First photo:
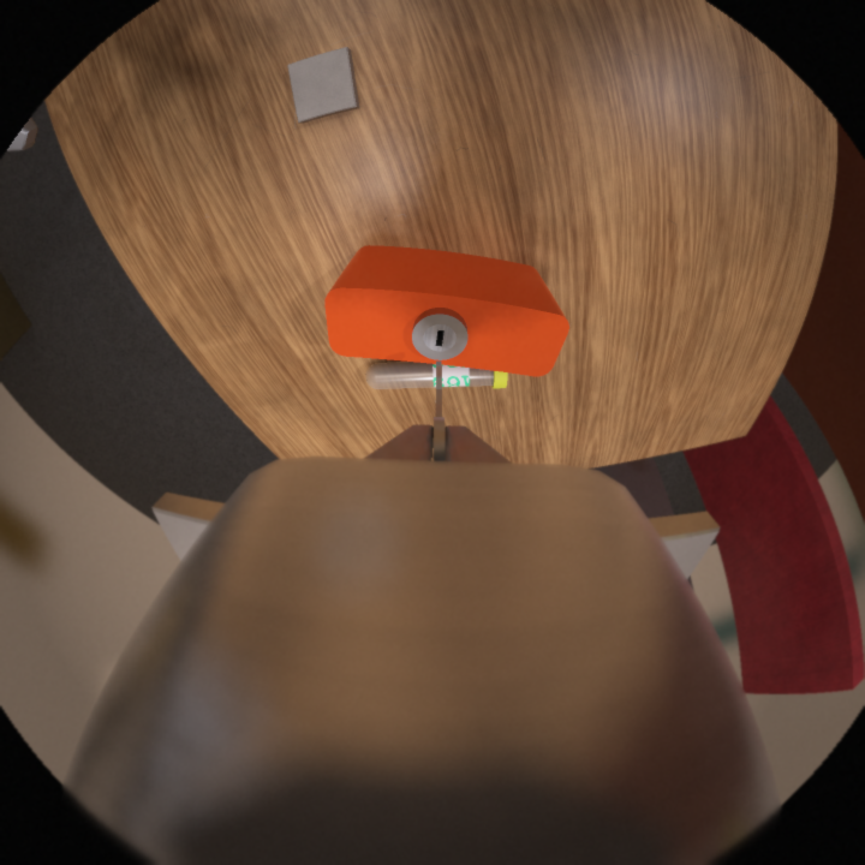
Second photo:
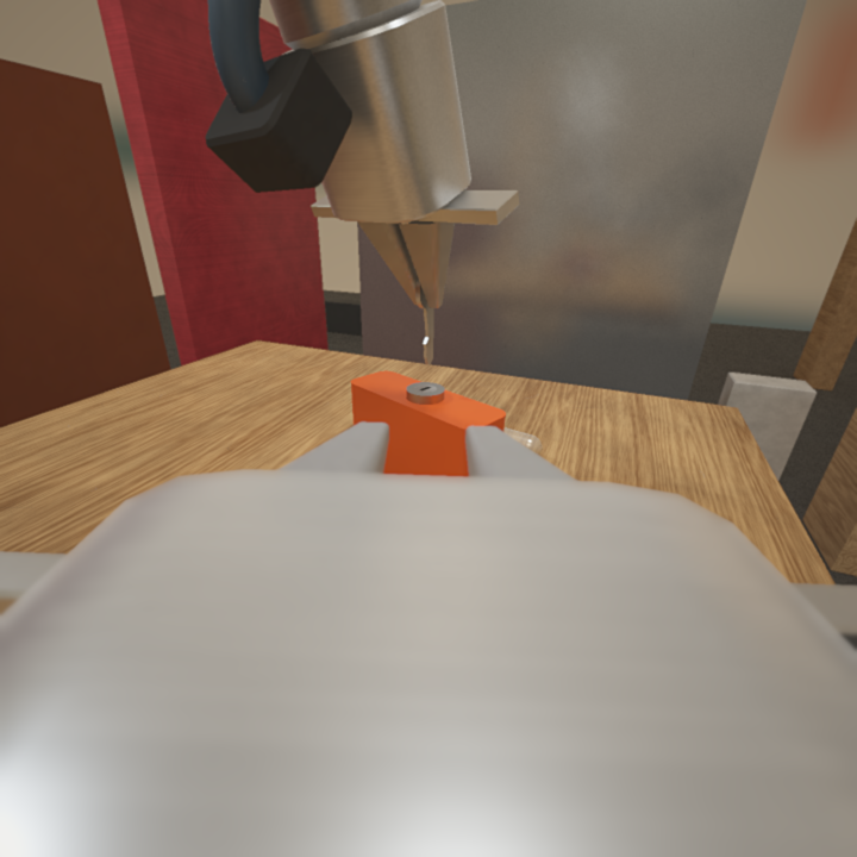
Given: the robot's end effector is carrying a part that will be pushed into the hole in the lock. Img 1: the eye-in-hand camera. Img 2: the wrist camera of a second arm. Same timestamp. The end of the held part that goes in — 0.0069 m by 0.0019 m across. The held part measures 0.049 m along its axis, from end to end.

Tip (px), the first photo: (438, 363)
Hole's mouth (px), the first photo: (439, 338)
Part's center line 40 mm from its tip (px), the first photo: (438, 453)
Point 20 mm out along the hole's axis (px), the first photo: (439, 370)
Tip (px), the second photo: (427, 364)
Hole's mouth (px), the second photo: (425, 388)
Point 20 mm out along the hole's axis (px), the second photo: (426, 354)
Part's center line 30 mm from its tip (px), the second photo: (428, 309)
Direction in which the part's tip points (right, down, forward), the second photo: [0.00, 0.90, 0.44]
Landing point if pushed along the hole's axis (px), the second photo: (427, 388)
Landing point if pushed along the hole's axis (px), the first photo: (439, 341)

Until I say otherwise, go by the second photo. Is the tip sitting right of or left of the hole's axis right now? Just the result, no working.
Right

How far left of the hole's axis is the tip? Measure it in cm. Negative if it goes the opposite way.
-0.11

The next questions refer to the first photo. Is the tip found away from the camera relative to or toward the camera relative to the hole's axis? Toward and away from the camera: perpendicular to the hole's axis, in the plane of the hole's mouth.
Away

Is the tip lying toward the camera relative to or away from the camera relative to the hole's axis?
Away

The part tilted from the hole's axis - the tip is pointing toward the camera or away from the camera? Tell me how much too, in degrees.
Toward, 0.1°
